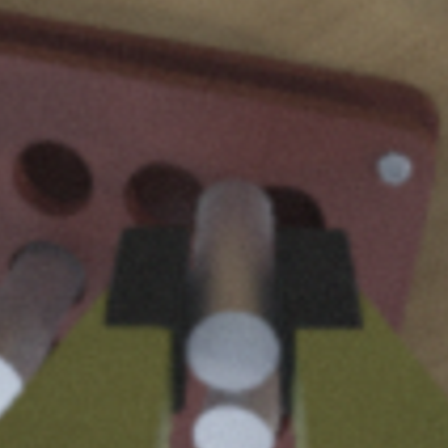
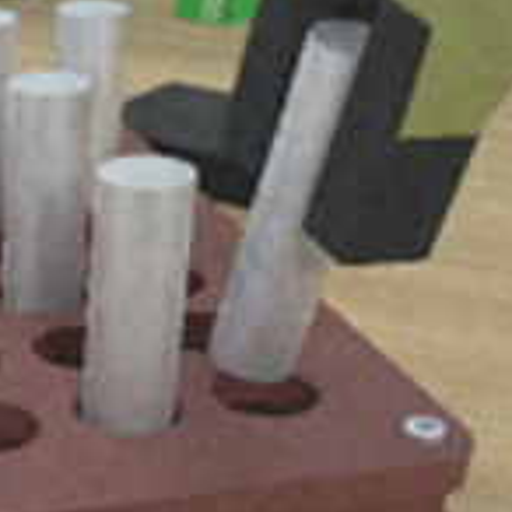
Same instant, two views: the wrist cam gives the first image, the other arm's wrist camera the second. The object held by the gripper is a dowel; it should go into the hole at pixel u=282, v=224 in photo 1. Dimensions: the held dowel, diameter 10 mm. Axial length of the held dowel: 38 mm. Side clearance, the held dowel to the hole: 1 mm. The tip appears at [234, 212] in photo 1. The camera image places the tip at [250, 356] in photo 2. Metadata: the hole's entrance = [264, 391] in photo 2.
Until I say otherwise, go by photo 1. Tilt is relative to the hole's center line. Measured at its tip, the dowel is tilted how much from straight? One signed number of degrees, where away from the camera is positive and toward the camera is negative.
+8°
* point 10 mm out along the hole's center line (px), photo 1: [271, 261]
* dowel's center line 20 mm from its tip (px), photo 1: [233, 278]
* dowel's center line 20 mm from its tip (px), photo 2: [303, 203]
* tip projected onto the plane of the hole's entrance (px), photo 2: [249, 365]
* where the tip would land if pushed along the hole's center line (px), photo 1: [235, 209]
